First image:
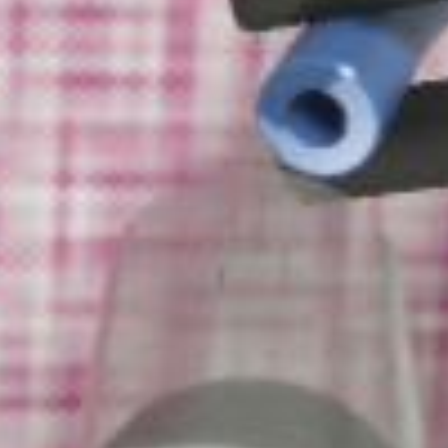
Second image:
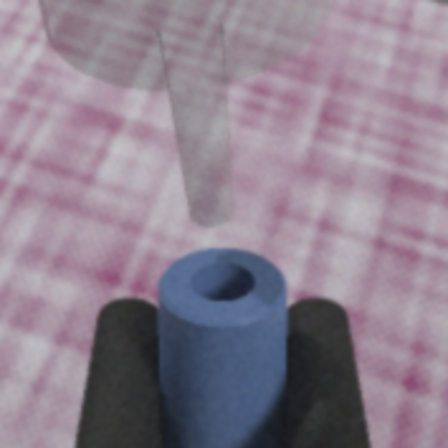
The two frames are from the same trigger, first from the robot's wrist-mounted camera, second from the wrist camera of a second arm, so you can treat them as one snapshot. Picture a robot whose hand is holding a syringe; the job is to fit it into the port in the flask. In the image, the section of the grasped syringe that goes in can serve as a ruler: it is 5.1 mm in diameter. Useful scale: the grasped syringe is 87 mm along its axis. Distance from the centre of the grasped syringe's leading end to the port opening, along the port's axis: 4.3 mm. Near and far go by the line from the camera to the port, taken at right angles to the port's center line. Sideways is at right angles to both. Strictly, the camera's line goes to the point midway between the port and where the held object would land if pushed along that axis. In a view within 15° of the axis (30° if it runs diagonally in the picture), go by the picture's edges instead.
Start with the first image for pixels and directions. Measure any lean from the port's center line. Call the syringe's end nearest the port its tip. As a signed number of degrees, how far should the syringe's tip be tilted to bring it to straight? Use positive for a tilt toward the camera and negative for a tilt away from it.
+8°
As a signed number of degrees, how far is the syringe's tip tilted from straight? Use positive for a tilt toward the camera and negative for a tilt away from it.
-8°
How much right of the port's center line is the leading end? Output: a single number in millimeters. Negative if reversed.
-3
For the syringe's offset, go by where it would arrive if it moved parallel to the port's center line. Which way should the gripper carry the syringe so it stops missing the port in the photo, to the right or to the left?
It should carry it to the right.
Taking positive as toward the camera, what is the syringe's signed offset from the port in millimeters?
-4 mm
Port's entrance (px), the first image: (316, 119)
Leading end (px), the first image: (256, 156)
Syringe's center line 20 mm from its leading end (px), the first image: (253, 279)
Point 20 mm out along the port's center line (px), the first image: (249, 228)
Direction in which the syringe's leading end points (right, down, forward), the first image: [0.03, -0.35, 0.94]
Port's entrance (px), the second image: (222, 281)
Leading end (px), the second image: (211, 210)
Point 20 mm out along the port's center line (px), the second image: (222, 68)
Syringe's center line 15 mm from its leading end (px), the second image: (196, 80)
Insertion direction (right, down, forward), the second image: [0.00, 0.95, 0.32]
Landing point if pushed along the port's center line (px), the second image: (212, 251)
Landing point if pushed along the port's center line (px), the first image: (270, 135)
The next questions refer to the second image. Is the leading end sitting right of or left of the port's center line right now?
Left
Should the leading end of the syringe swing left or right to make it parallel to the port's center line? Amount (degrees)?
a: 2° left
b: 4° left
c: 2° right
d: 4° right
b
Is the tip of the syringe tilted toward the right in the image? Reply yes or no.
yes
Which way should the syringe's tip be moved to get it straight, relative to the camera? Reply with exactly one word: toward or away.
toward
